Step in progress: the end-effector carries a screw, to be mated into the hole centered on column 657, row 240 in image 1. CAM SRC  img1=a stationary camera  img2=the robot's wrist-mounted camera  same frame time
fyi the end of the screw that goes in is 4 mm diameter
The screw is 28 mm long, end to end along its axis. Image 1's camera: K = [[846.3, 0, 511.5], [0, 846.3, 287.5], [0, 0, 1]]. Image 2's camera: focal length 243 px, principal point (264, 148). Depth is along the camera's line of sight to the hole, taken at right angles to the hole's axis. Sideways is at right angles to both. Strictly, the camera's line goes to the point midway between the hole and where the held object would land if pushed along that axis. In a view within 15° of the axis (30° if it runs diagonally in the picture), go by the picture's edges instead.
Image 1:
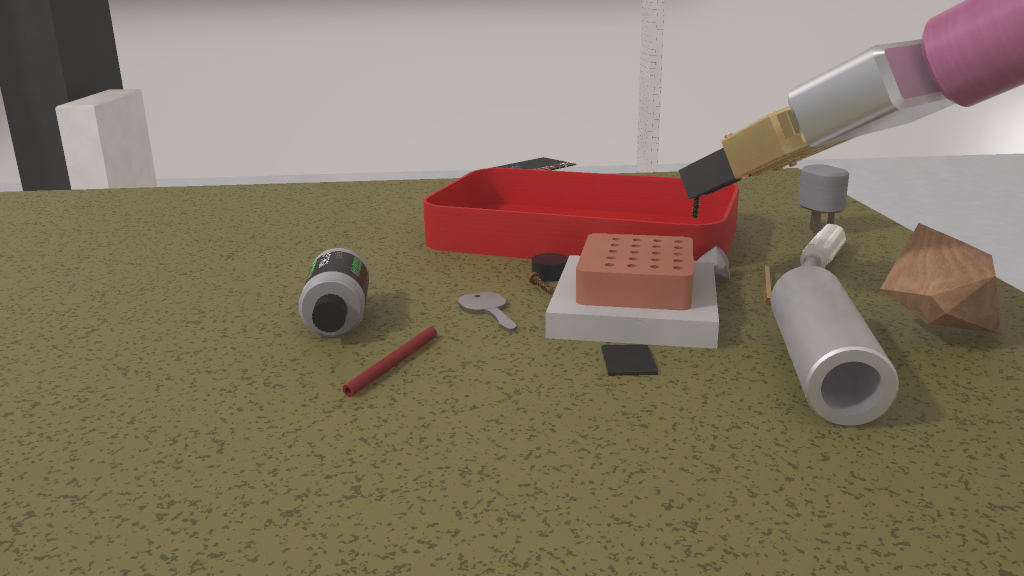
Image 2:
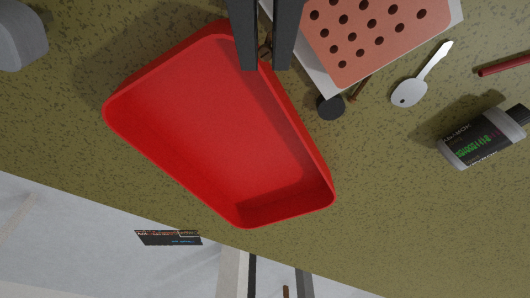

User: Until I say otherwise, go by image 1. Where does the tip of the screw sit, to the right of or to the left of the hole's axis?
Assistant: right

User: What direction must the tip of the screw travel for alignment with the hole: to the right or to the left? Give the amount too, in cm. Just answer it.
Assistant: 2.1 cm left

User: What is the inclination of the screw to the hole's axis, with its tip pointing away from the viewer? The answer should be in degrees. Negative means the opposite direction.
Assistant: -5

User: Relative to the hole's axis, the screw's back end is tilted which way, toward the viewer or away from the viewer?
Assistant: away

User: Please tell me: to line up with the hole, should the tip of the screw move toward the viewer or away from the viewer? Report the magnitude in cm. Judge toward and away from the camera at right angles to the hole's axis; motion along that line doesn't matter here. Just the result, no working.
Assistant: 2.5 cm toward

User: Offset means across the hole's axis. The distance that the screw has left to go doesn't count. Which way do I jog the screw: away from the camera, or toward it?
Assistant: toward
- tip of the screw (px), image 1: (694, 218)
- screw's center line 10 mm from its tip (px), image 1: (696, 201)
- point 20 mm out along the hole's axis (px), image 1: (659, 207)
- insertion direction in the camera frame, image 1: [0.02, 0.94, 0.34]
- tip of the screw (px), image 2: (270, 34)
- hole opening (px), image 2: (324, 33)
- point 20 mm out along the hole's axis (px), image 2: (331, 45)
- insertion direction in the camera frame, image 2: [0.00, -0.68, 0.73]
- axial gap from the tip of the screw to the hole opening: 0.8 cm
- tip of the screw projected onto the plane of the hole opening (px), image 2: (270, 30)
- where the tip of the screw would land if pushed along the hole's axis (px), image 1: (693, 230)
